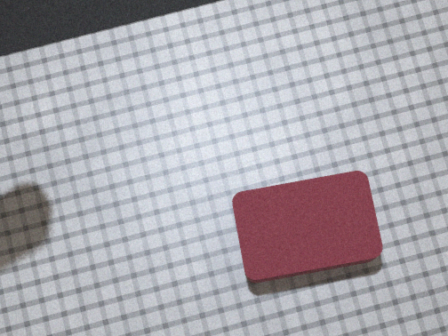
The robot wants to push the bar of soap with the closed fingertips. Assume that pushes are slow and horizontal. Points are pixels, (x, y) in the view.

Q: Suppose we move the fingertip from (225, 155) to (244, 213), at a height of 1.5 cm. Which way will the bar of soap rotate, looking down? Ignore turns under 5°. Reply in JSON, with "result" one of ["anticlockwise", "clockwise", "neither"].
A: {"result": "anticlockwise"}
